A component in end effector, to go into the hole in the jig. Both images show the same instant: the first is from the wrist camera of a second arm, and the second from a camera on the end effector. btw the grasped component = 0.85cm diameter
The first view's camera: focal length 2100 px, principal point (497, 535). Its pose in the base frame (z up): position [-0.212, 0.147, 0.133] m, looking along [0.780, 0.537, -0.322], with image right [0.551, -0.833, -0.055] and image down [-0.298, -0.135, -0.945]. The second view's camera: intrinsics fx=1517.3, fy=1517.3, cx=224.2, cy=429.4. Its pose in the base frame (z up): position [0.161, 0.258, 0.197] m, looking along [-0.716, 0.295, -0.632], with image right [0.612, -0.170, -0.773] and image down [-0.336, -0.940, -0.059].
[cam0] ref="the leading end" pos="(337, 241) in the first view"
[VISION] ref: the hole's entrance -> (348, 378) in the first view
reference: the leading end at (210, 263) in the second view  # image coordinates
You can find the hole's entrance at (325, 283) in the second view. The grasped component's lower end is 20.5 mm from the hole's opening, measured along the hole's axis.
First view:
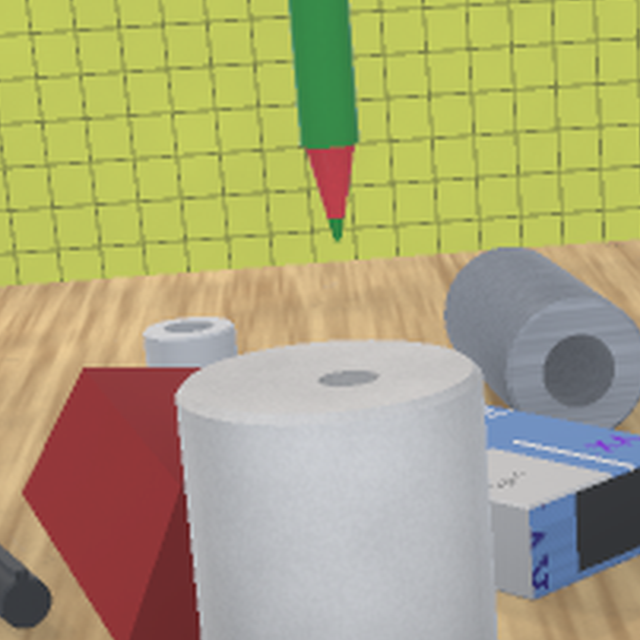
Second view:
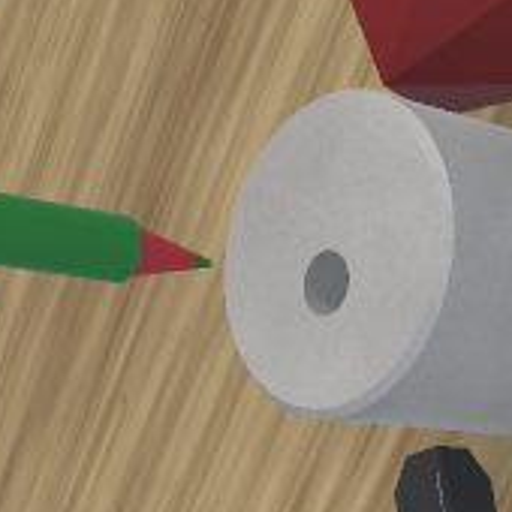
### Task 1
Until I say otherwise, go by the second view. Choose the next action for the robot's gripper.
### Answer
It's lined up and straight, so push it straight in.

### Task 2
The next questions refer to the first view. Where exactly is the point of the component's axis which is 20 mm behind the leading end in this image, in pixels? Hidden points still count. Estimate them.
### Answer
(326, 102)

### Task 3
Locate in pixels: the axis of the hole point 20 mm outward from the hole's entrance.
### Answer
(337, 245)

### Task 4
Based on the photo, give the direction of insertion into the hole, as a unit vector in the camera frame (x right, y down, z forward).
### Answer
[0.05, 0.95, 0.32]

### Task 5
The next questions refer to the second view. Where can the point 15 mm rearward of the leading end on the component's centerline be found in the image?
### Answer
(115, 248)

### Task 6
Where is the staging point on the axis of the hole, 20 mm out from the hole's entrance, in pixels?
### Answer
(213, 264)

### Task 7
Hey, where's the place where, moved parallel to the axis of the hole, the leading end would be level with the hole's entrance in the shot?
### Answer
(326, 282)

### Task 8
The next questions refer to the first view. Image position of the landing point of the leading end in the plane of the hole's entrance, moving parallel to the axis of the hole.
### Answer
(348, 378)
